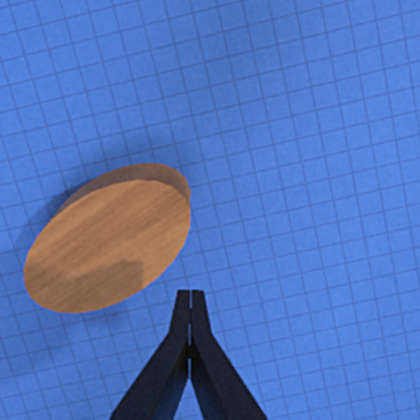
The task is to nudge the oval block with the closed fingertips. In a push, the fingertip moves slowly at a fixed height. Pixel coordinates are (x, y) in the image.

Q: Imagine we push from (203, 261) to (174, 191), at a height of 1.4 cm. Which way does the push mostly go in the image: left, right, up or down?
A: up

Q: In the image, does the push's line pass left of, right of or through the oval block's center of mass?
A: Right of it

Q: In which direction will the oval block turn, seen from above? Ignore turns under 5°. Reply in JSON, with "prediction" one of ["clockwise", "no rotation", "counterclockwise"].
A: {"prediction": "counterclockwise"}
